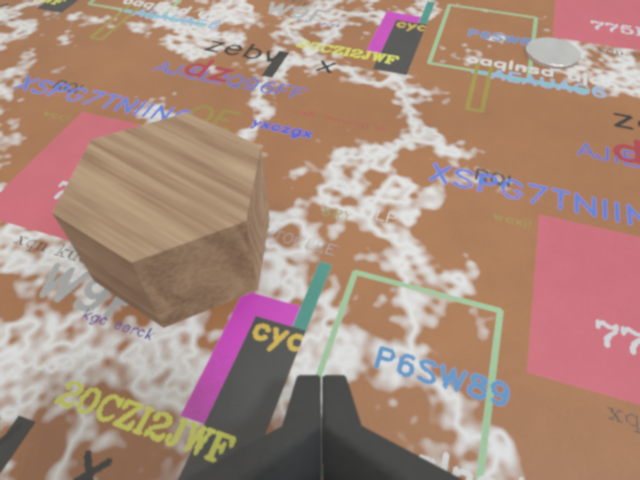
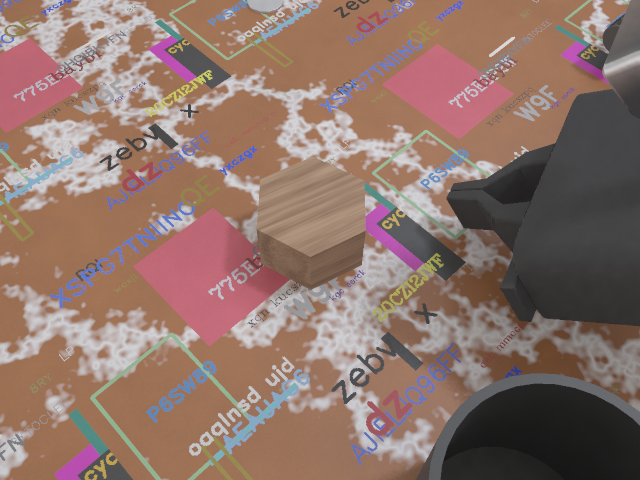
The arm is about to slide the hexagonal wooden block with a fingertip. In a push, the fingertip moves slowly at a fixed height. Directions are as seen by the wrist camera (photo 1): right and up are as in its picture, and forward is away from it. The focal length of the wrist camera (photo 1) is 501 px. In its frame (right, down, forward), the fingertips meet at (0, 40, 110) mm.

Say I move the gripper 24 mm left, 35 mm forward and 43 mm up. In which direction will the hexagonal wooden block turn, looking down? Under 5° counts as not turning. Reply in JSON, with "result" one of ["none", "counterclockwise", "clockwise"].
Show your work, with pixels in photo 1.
The push goes from (321, 419) to (238, 229).
In photo 1, it goes mostly up.
The center of mass is at (175, 215).
The push's line passes right of the center of mass.
Pushing up, right of the center of mass, turns it counterclockwise.
Answer: {"result": "counterclockwise"}
